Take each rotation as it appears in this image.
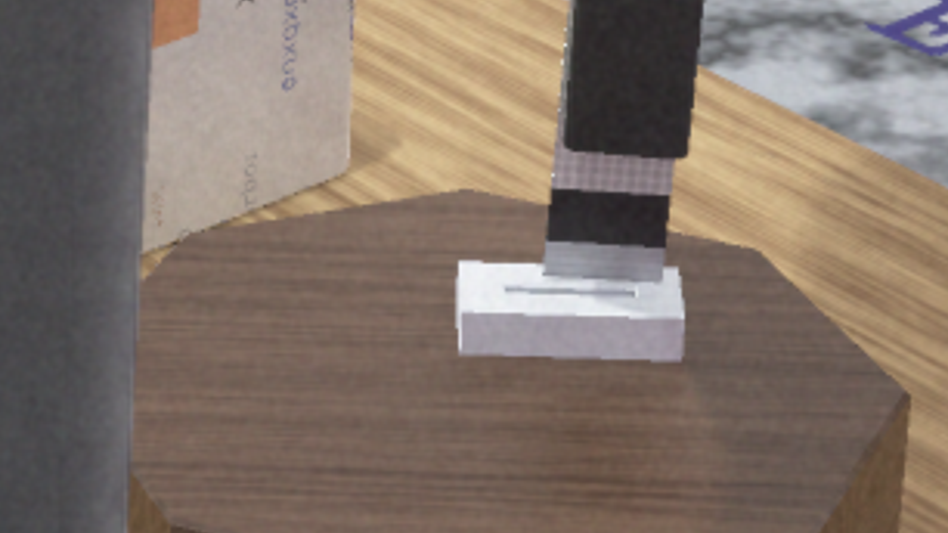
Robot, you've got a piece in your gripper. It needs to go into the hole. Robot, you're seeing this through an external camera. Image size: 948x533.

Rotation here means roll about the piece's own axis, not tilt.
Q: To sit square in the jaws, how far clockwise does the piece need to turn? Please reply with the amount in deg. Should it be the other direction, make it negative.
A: 5
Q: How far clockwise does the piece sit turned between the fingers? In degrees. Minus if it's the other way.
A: -5
